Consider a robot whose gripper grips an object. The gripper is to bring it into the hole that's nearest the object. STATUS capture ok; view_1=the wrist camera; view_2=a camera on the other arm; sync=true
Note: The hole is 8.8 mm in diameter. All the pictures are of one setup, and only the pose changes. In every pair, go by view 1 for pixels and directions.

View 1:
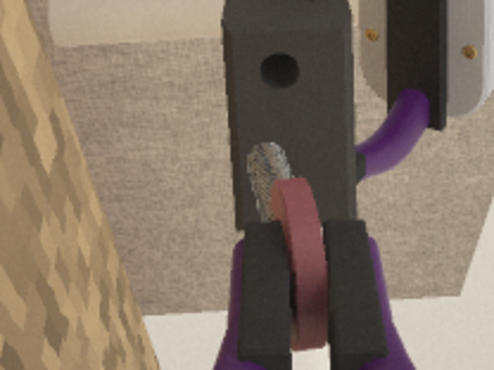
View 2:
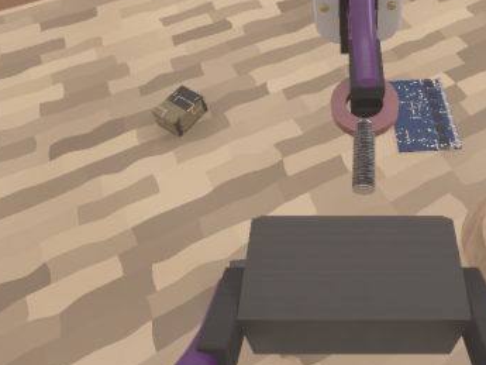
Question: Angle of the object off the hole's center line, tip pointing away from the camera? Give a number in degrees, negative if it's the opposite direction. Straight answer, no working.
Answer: 3.0
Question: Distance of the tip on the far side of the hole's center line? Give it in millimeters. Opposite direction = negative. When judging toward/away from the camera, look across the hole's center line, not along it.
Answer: 10.8
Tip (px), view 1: (265, 159)
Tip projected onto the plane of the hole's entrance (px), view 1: (266, 115)
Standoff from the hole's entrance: 18.2 mm

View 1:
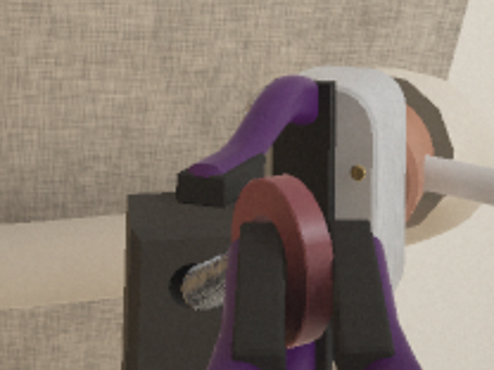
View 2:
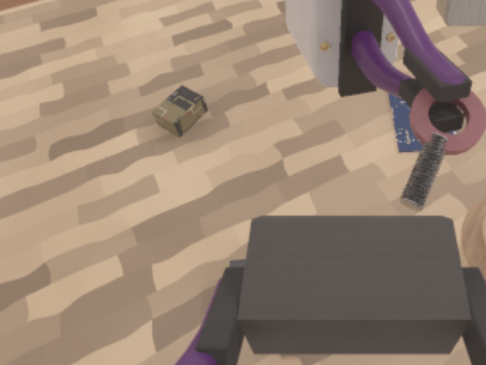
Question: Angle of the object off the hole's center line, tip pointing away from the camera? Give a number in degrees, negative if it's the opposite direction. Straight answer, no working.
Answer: 22.0
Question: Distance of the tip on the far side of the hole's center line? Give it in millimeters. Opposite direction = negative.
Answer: -3.1
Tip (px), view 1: (200, 288)
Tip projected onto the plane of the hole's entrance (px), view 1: (194, 267)
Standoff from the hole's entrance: 10.6 mm

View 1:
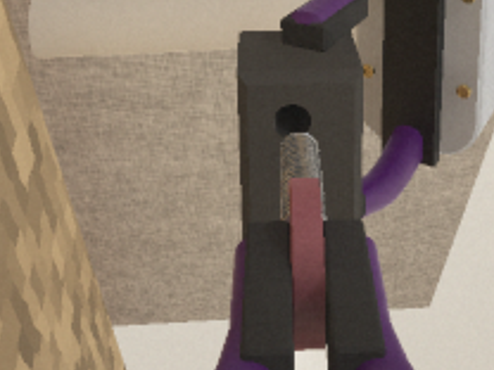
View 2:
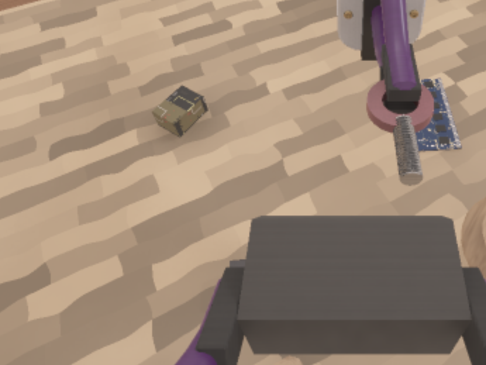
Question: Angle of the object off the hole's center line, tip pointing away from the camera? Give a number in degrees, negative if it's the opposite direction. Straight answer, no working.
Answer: -1.0
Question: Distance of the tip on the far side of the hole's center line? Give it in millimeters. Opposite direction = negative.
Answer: -4.8
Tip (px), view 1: (299, 148)
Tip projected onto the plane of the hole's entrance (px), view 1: (294, 102)
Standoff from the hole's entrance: 20.1 mm
